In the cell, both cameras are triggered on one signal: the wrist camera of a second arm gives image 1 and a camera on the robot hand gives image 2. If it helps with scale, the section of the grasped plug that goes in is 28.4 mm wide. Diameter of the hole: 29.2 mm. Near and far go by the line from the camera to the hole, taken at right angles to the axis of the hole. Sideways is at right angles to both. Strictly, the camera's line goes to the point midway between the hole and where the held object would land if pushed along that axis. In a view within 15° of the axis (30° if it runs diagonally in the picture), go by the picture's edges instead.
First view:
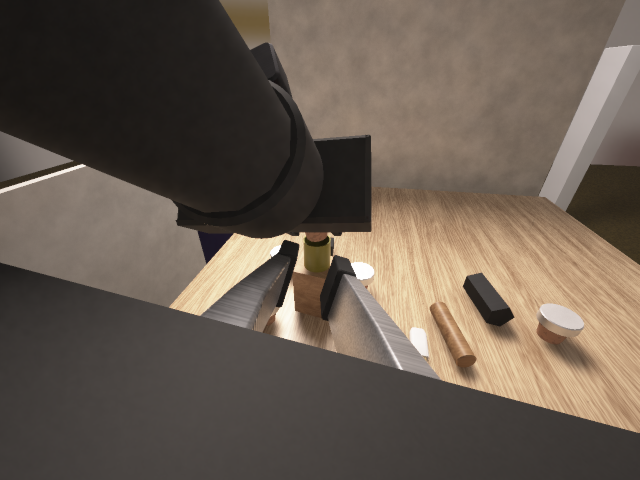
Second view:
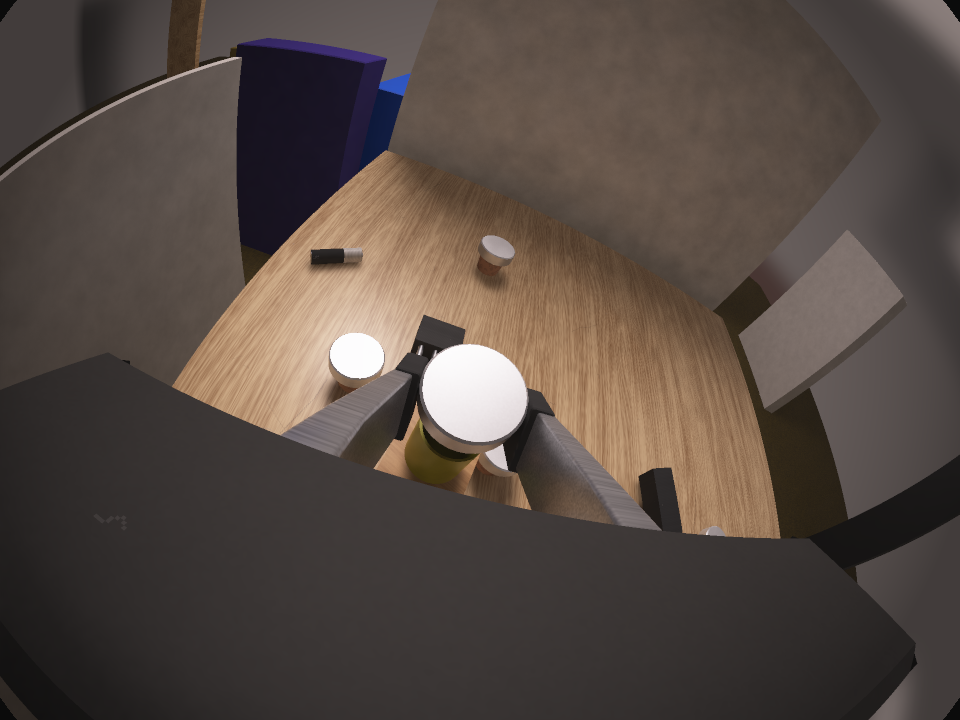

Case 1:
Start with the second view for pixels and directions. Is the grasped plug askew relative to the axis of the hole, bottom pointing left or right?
Right
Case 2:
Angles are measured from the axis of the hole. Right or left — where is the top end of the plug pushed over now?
It is pushed over to the left.
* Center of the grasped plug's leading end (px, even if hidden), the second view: (458, 422)
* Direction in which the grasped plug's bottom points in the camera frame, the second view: [-0.24, 0.49, 0.84]
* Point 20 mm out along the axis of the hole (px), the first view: (316, 224)
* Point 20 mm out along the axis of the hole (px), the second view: (469, 408)
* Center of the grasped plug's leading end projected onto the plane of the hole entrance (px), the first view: (317, 239)
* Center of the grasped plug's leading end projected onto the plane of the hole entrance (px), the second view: (454, 428)
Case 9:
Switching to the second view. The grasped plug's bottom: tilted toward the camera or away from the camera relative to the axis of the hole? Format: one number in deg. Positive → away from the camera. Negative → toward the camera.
9.1
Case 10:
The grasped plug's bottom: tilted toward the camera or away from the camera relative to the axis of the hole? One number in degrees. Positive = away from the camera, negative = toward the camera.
9.1
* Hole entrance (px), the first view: (316, 239)
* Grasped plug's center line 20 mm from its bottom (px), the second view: (468, 405)
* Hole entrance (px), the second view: (454, 428)
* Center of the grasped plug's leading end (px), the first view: (317, 235)
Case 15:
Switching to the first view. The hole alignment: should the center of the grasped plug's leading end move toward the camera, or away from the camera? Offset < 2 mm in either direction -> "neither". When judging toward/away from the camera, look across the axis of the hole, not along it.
neither
